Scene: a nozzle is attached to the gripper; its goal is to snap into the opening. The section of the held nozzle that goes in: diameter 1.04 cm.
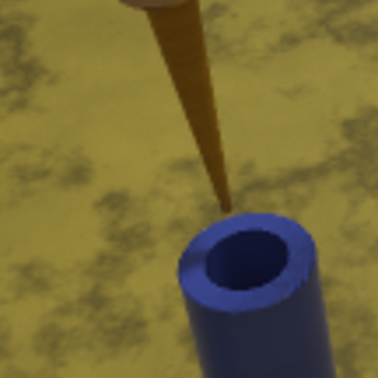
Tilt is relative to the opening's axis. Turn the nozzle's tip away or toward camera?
away

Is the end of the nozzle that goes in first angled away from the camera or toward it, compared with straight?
toward

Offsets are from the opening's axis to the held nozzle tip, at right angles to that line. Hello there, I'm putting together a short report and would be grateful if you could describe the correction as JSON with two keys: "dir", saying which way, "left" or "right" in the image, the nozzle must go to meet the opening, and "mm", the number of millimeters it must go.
{"dir": "right", "mm": 2}

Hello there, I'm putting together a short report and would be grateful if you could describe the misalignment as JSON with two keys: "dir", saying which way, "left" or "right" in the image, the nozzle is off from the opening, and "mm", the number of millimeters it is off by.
{"dir": "left", "mm": 2}

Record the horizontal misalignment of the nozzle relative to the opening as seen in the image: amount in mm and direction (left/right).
2 mm left

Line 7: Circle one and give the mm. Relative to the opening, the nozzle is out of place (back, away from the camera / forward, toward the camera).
Back, away from the camera, 5 mm

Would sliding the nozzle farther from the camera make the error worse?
Yes

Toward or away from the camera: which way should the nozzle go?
Toward the camera

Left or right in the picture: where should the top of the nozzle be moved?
Right

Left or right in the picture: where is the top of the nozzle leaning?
Left
